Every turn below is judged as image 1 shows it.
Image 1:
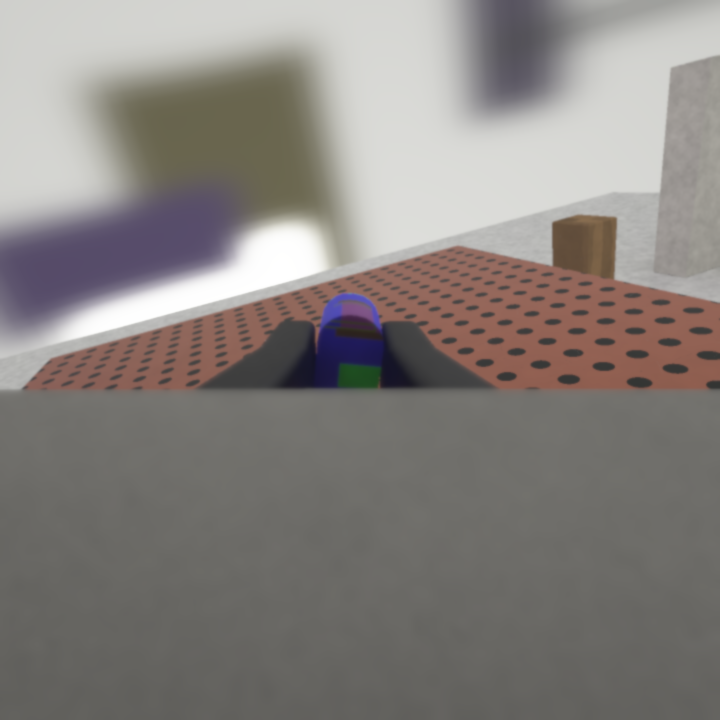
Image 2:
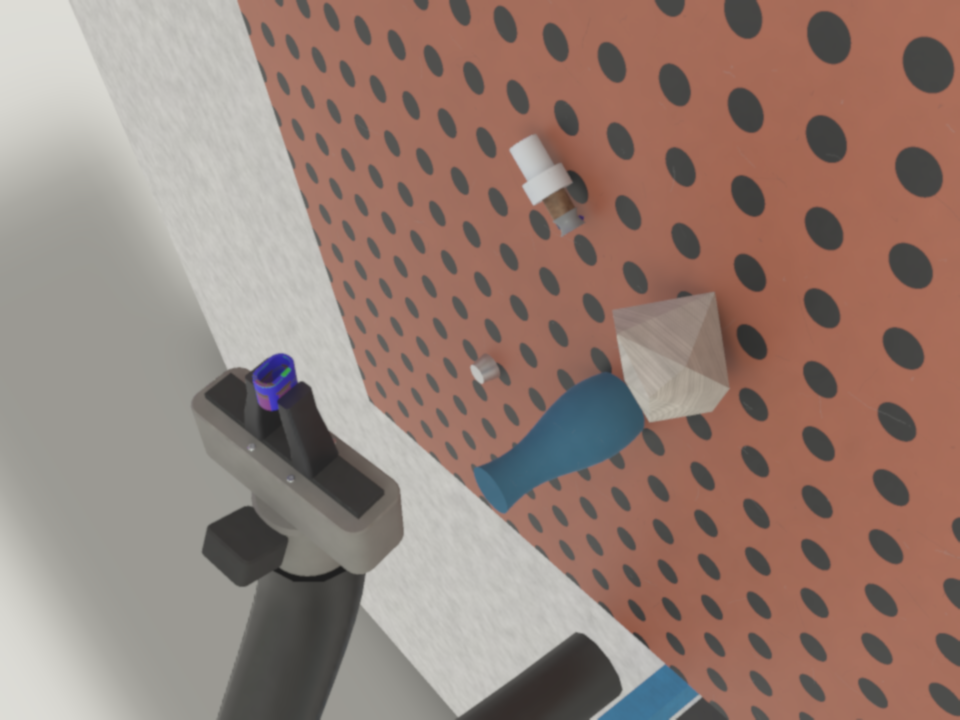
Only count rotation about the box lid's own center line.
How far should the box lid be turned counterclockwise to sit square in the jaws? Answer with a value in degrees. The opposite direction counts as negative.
5
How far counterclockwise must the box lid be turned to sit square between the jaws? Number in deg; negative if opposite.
5
